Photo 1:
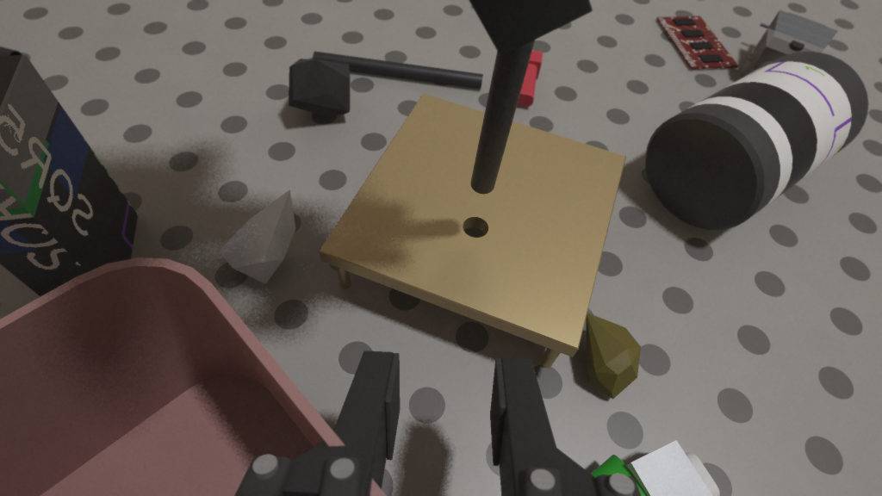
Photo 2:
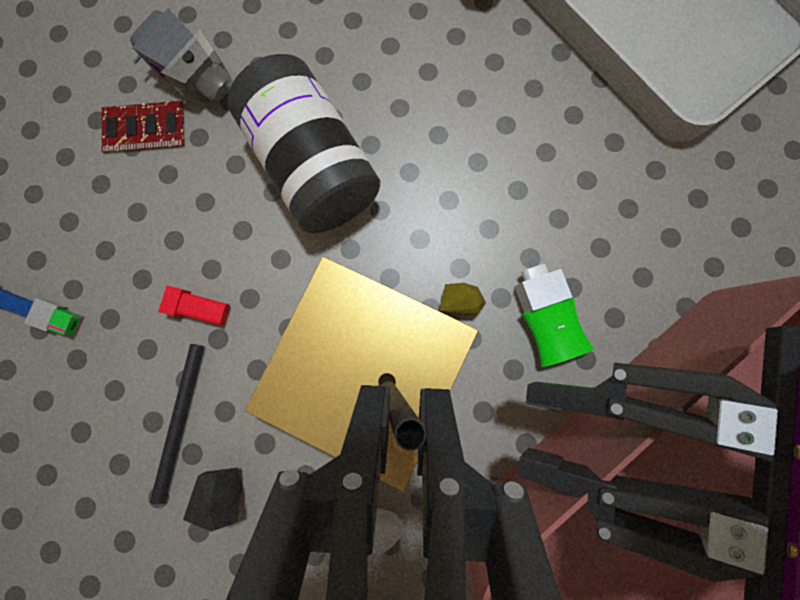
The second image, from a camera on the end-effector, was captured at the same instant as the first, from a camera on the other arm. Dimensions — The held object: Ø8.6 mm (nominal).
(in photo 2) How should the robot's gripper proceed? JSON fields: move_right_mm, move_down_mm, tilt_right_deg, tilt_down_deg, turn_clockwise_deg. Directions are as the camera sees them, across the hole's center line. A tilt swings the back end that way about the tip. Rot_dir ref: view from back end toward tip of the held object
{"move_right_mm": -2.2, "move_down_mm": -1.3, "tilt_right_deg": -6, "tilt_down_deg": 0, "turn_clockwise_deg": 0}
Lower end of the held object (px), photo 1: (482, 184)
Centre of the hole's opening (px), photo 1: (475, 227)
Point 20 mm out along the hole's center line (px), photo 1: (482, 194)
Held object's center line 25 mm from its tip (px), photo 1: (494, 136)
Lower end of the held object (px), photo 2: (388, 389)
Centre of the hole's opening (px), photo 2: (386, 382)
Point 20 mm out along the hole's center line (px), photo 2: (385, 385)
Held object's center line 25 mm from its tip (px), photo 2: (391, 396)
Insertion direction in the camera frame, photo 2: [0.02, 0.11, 0.99]
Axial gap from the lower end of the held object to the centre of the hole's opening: 28.3 mm
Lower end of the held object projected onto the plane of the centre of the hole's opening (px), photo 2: (390, 384)
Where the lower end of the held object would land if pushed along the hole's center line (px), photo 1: (473, 231)
